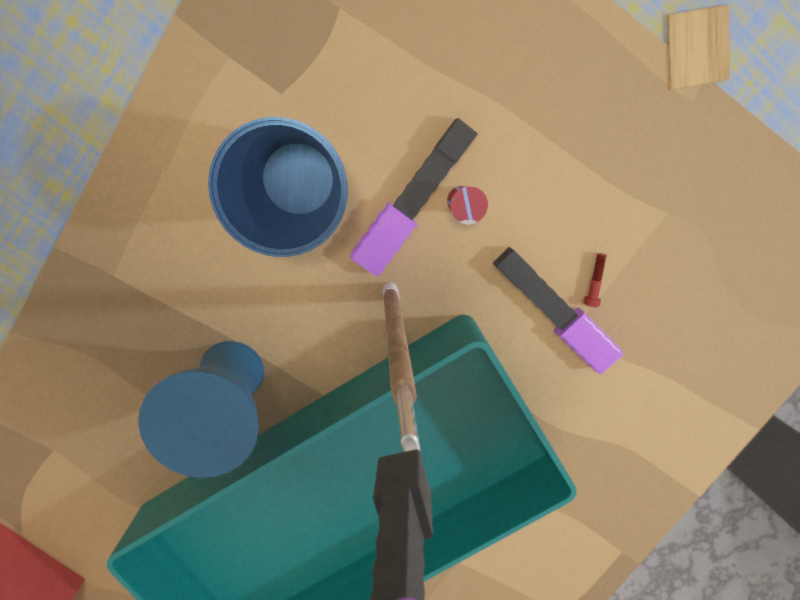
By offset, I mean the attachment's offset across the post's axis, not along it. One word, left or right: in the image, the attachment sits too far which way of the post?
left

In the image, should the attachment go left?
No

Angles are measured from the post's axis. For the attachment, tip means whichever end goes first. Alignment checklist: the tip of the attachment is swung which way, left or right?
right

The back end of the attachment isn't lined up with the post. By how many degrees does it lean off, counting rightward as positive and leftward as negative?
-4.1°

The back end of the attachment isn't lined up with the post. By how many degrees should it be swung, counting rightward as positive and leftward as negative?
+4.1°

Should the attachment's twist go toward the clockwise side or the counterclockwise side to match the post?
counterclockwise

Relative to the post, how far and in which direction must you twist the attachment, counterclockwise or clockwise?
Twist it 2.8° counterclockwise.

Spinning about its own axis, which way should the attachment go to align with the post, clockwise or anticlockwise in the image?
It should go anticlockwise.

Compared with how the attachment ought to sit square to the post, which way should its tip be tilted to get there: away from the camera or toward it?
Toward it

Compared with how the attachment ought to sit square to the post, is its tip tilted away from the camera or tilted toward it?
Away from the camera
